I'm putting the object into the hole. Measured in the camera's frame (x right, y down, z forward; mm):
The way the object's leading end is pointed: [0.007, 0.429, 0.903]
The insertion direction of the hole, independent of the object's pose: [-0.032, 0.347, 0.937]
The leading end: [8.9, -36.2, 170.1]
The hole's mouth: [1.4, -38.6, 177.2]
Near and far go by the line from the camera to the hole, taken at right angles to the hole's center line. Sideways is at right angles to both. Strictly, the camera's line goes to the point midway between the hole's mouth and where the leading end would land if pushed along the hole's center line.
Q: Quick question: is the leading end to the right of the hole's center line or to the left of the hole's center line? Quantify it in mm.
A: 7.8 mm right
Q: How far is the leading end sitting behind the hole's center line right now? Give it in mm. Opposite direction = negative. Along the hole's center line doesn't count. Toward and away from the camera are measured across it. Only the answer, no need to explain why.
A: -4.0
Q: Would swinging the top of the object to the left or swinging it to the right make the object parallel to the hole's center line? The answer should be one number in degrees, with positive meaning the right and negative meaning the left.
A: 2.7
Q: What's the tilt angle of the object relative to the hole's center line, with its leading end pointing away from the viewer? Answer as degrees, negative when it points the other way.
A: -4.9
